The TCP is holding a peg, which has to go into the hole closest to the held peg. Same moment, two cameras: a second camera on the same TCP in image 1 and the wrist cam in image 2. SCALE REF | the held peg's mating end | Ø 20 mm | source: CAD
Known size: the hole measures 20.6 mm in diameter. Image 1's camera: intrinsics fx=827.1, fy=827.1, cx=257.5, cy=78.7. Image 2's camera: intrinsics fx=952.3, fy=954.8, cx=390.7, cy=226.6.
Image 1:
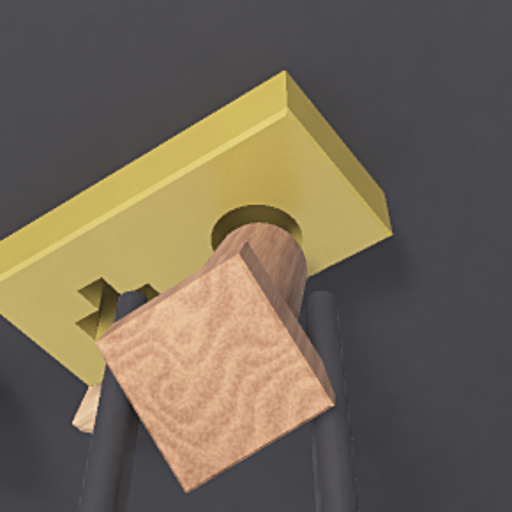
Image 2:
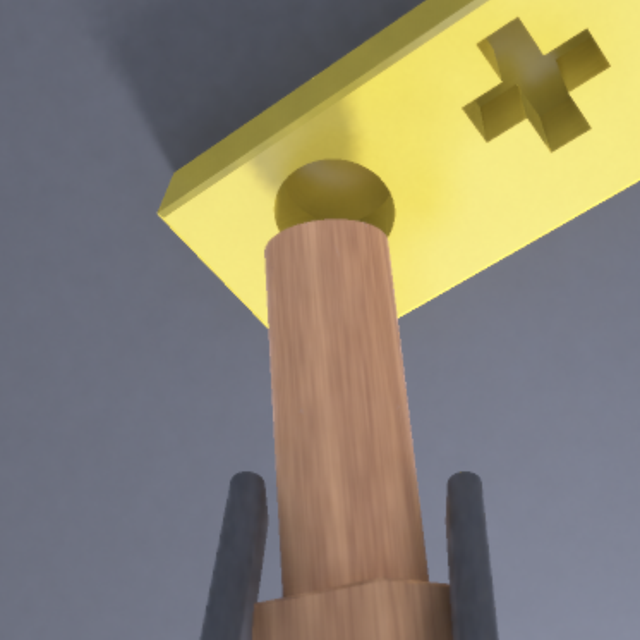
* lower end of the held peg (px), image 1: (260, 269)
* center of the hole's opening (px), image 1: (256, 240)
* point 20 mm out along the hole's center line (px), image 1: (256, 307)
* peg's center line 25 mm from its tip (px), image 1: (245, 301)
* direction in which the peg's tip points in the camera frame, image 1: [0.11, 0.00, 0.99]
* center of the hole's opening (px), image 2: (334, 213)
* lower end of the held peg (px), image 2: (326, 249)
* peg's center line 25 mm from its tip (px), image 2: (339, 399)
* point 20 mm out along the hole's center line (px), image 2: (327, 280)
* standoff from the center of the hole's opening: 10.0 mm
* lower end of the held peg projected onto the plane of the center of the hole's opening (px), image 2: (330, 217)
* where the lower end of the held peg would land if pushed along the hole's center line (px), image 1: (260, 237)

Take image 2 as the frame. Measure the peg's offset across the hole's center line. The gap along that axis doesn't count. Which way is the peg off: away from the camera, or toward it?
away

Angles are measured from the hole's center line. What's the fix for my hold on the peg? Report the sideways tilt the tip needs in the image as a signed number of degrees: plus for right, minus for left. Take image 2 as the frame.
9.8°

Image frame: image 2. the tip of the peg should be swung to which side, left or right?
right

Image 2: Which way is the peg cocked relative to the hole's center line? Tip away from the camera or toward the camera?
toward

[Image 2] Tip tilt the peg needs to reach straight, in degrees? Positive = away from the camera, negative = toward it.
+30.3°

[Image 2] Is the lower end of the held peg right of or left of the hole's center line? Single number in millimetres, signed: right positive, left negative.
-0.7

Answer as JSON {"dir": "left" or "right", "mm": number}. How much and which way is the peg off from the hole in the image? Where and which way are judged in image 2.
{"dir": "left", "mm": 0.7}
